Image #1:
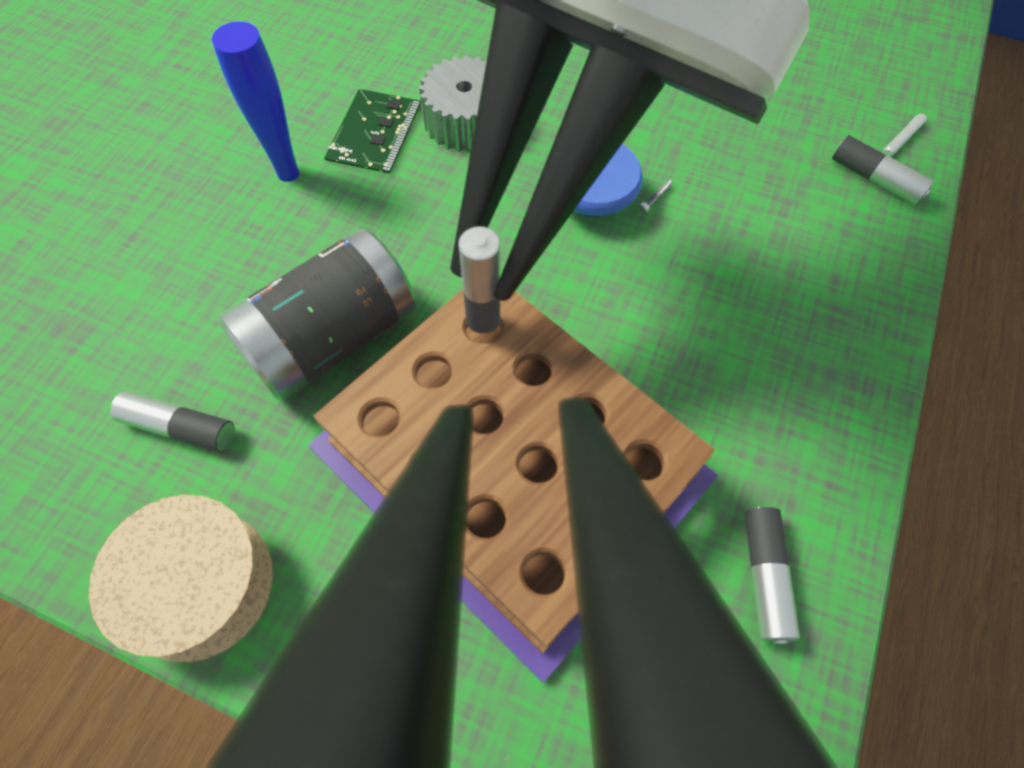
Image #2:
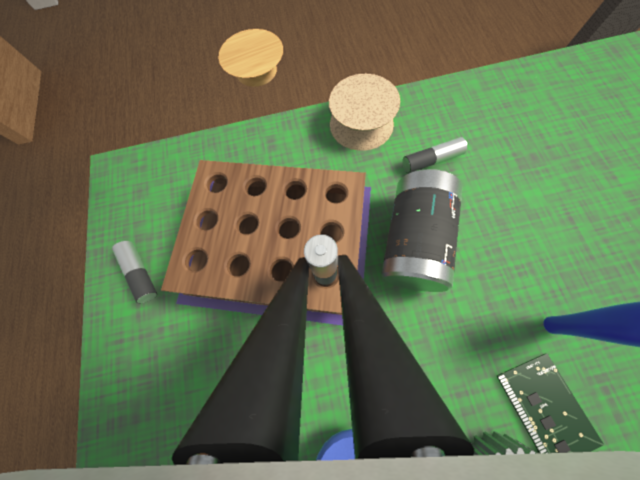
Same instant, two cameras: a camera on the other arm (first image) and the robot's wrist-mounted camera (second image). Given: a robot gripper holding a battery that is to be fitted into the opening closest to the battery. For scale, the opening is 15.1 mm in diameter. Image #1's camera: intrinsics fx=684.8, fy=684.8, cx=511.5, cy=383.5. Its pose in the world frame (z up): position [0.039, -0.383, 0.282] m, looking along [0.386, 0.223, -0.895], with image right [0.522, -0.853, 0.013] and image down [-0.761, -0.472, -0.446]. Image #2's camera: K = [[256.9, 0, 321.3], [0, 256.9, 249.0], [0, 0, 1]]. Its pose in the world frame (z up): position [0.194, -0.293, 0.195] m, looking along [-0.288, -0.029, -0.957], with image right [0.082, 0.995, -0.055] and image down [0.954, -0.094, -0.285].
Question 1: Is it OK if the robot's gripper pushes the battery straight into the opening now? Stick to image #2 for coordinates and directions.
Yes. It's lined up and straight, so push it straight in.
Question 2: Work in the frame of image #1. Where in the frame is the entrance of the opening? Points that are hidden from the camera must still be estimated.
(483, 325)
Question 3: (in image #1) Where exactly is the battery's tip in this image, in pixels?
(483, 319)
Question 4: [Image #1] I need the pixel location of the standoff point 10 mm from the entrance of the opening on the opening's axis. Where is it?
(482, 313)
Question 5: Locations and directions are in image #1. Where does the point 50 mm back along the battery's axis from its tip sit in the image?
(479, 242)
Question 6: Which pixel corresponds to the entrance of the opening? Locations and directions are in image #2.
(325, 274)
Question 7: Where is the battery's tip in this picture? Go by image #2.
(325, 273)
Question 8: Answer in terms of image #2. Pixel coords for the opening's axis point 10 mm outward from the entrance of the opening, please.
(325, 271)
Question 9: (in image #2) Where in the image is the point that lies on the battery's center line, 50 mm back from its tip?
(320, 250)
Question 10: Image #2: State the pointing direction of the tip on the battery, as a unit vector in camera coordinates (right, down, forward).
[0.05, 0.28, 0.96]
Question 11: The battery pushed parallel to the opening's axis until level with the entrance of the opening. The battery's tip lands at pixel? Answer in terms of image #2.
(325, 274)
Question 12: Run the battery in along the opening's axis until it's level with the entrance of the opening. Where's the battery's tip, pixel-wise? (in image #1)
(483, 325)
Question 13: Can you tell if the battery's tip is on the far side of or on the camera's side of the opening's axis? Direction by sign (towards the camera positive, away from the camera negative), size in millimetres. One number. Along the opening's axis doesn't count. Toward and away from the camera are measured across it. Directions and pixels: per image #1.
0
